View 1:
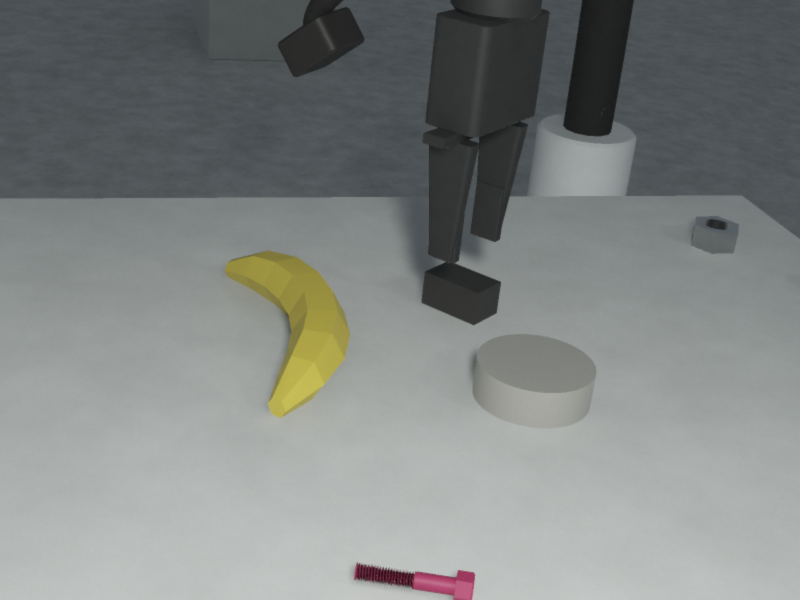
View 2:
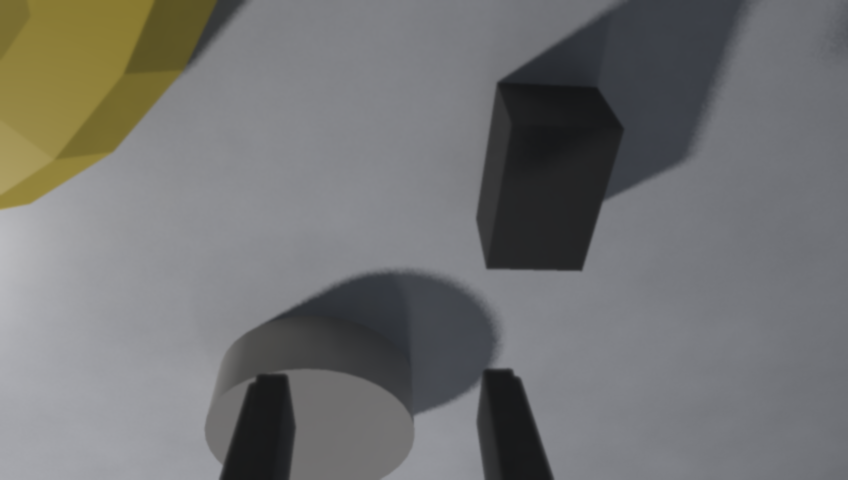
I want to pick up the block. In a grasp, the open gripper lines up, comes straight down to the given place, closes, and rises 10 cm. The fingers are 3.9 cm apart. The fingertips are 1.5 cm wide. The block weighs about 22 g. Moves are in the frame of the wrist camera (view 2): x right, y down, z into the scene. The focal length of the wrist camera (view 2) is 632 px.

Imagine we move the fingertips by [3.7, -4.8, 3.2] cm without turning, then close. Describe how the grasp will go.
It's held firmly, and lifts cleanly.

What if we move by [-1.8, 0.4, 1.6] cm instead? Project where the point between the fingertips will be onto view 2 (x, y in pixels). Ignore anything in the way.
[312, 398]

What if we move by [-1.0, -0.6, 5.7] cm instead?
[364, 329]

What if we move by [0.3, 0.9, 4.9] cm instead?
[406, 388]
